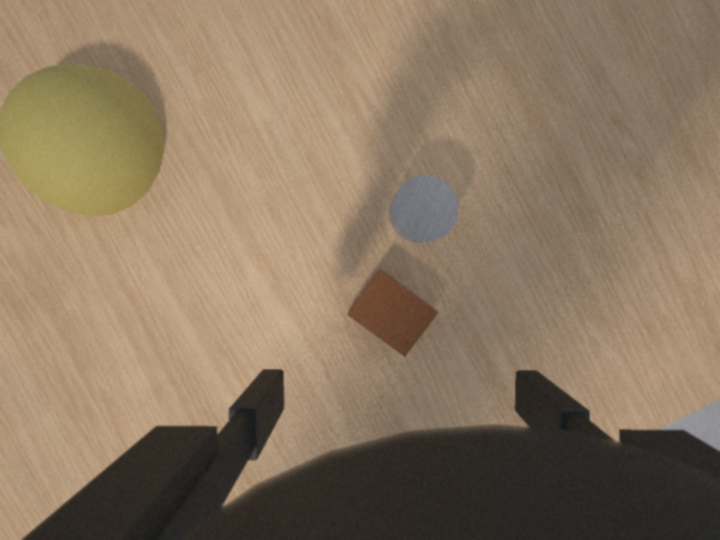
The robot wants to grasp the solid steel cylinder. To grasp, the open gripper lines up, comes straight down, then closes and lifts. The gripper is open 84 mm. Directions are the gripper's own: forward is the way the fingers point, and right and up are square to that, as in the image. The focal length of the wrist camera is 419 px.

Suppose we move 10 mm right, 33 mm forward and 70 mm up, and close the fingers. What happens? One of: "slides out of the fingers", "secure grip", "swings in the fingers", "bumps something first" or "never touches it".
secure grip

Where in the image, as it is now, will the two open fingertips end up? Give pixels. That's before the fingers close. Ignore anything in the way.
[320, 207] and [514, 206]

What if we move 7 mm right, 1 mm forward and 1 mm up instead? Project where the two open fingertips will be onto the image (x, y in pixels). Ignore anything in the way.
[303, 385] and [533, 386]
